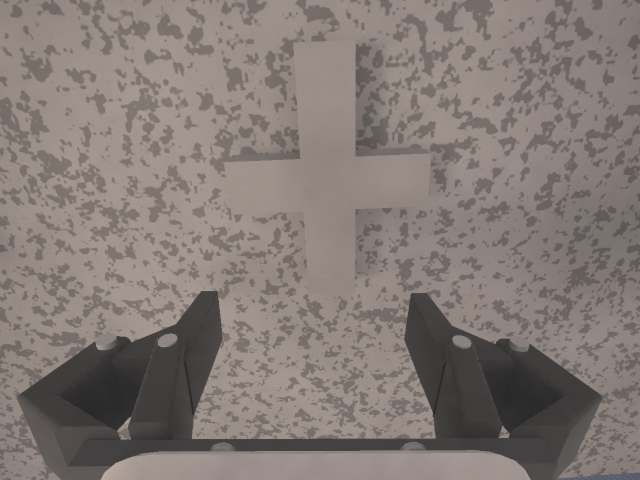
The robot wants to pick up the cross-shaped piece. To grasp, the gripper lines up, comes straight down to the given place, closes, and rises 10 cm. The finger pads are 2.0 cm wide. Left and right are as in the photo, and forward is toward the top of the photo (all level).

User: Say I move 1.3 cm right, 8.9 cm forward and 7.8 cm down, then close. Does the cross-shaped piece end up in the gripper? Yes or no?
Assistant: Yes
